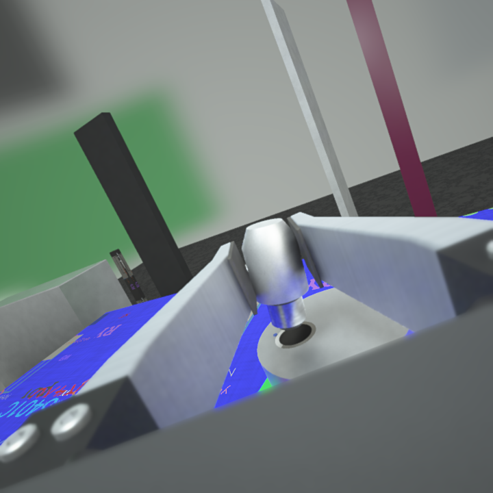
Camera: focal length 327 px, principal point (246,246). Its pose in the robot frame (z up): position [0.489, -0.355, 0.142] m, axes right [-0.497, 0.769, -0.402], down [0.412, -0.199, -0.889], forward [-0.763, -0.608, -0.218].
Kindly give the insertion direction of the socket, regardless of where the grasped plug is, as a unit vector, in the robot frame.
[0.00, 0.00, -1.00]
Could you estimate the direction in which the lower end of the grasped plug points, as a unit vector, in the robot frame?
[0.10, -0.12, -0.99]
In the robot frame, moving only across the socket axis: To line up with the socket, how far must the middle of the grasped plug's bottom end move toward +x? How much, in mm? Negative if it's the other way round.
-3.8
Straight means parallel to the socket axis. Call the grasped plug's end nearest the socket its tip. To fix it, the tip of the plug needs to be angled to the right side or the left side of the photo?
It needs to be angled to the right side.
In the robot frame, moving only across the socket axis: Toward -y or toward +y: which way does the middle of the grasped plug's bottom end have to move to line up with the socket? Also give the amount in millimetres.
-y, 2.7 mm
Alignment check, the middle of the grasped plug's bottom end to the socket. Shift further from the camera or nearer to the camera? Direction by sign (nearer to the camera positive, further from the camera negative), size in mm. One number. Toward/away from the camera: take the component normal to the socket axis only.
-4.7
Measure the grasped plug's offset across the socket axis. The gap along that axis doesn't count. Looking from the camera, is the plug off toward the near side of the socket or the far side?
Near side
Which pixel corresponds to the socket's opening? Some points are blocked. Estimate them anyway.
(295,334)
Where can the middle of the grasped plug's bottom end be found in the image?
(290,323)
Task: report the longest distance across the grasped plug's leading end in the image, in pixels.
25 px
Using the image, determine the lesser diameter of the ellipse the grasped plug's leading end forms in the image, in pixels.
12 px
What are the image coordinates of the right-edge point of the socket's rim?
(311,327)
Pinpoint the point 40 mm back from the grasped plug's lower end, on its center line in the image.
(265,230)
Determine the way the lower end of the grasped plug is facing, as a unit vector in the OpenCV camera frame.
[0.26, 0.94, 0.21]
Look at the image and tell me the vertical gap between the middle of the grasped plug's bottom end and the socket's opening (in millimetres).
8.0 mm
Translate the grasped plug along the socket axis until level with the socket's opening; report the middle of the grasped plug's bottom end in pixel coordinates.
(297,339)
